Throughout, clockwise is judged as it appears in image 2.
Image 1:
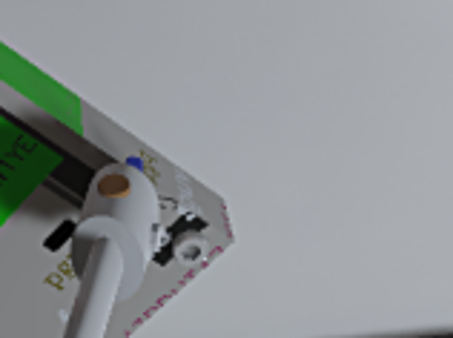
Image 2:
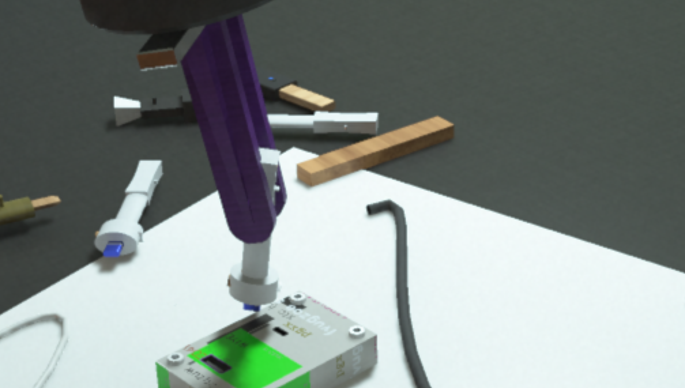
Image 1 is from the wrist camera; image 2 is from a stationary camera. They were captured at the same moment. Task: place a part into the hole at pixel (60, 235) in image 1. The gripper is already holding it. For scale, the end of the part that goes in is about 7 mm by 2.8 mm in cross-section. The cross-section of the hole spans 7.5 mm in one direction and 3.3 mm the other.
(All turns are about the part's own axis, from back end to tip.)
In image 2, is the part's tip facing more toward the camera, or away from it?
Away

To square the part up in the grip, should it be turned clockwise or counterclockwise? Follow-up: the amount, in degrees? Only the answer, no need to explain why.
6° clockwise

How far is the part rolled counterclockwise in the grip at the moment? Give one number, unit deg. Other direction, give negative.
6
